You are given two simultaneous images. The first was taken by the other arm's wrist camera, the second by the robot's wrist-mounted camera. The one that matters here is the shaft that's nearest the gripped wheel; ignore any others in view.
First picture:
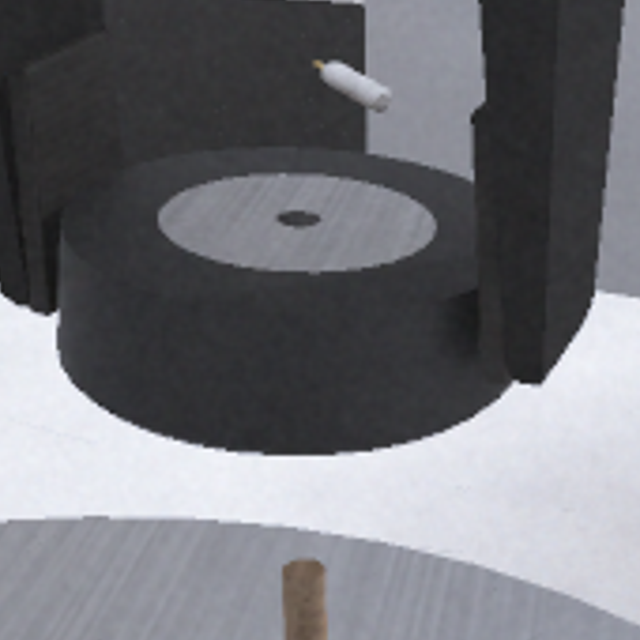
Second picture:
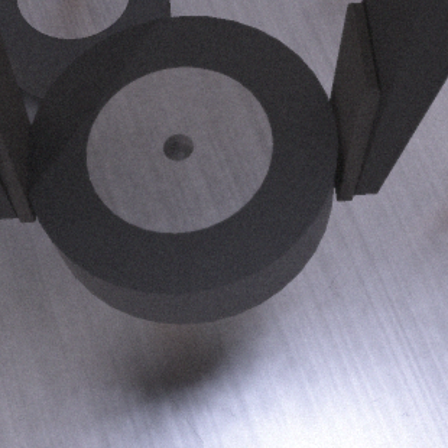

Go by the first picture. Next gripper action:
Tilt the gripped wheel's top 4° left and 2° to the far side, pivoting on its bottom. Move the gripped wheel 8 mm to the near side. Then push it straight on.
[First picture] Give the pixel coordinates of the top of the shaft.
(303, 570)
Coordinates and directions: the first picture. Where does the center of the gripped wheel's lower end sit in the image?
(291, 347)
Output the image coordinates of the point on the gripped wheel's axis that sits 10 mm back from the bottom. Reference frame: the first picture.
(297, 238)
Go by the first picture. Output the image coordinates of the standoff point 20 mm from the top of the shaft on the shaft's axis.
(296, 341)
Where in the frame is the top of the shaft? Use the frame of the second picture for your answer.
(162, 202)
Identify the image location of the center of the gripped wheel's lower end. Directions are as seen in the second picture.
(188, 191)
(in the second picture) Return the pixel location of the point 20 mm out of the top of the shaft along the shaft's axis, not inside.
(154, 133)
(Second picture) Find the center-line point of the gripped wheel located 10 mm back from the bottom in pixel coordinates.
(180, 154)
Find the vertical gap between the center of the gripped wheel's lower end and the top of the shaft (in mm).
16 mm
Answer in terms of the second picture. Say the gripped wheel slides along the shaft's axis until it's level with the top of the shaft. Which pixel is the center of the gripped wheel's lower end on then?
(191, 241)
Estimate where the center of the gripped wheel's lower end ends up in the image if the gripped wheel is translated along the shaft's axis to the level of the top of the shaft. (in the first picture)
(297, 520)
